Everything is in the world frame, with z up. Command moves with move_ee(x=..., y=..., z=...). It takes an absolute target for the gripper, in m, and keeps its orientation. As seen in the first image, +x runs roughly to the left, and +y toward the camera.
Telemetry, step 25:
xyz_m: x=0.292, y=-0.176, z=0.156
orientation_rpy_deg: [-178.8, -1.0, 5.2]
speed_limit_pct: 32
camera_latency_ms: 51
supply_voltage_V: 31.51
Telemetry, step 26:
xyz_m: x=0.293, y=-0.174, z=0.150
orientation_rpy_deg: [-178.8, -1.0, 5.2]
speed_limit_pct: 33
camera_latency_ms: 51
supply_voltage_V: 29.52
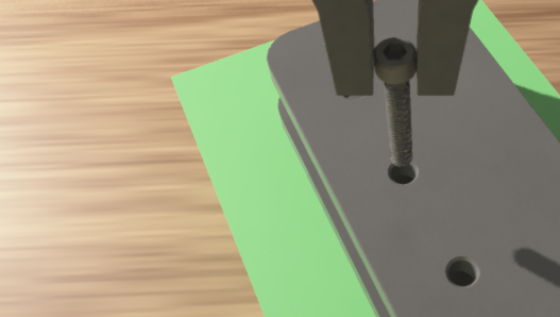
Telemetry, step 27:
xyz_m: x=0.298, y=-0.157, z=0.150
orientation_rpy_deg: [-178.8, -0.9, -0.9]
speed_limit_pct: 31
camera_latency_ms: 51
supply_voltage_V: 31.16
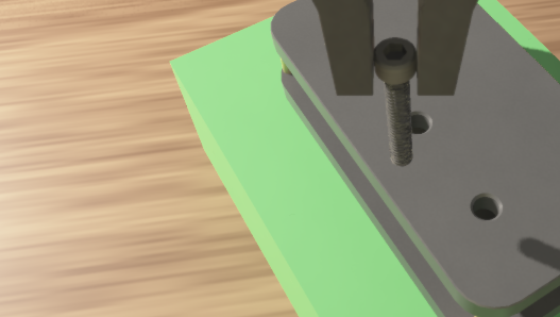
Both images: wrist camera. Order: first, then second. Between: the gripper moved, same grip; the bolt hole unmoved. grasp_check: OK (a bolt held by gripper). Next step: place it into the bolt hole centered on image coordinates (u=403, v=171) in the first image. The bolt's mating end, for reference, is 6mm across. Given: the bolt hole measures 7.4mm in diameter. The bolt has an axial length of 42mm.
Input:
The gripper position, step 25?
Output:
x=0.292, y=-0.176, z=0.156

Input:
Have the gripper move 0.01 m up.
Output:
move_ee(x=0.298, y=-0.157, z=0.160)
